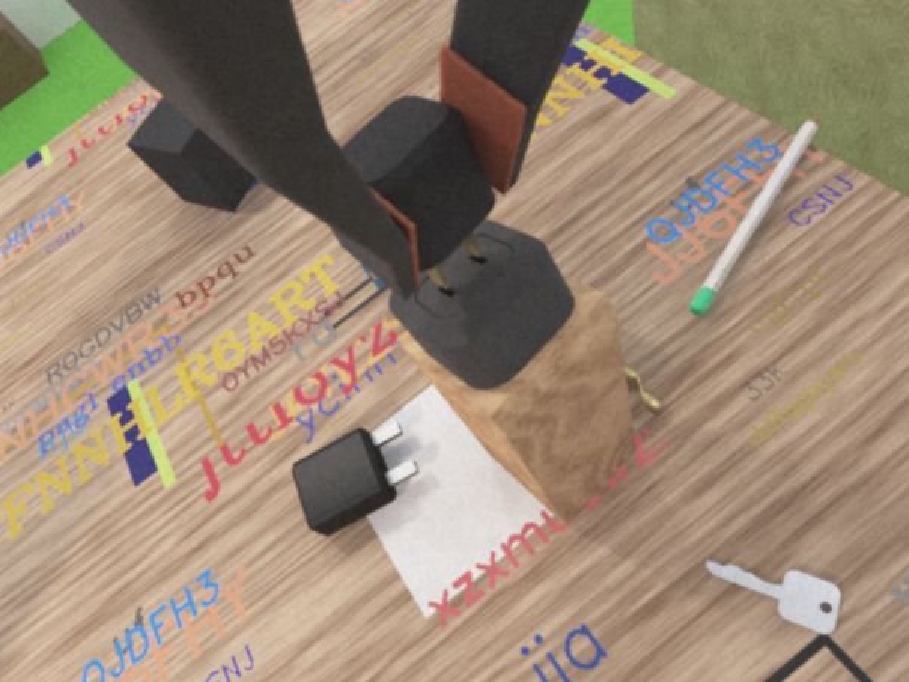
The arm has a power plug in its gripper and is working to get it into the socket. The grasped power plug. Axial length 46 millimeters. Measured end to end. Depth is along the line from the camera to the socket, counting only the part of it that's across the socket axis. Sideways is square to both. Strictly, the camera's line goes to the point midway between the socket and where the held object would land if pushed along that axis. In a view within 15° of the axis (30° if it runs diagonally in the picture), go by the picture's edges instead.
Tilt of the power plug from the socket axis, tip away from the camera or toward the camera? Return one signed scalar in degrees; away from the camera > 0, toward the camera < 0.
9
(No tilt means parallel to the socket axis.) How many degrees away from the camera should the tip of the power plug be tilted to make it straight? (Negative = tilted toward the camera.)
-9°
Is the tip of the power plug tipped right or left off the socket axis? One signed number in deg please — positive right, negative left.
-5
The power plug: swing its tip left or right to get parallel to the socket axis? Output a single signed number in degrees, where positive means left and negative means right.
-5
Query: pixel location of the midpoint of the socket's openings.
[462, 274]
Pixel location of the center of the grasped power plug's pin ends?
[457, 268]
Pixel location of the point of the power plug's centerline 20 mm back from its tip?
[431, 217]
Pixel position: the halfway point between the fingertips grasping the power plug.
[430, 213]
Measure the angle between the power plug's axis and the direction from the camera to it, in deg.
47
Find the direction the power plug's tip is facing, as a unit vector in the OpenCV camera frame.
[0.37, 0.57, 0.73]
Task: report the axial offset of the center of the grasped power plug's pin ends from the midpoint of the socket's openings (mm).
2.6
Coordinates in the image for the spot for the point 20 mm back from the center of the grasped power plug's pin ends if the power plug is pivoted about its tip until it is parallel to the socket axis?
[420, 216]
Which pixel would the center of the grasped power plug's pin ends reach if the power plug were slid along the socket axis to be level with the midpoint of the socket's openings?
[462, 274]
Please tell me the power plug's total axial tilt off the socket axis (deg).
10
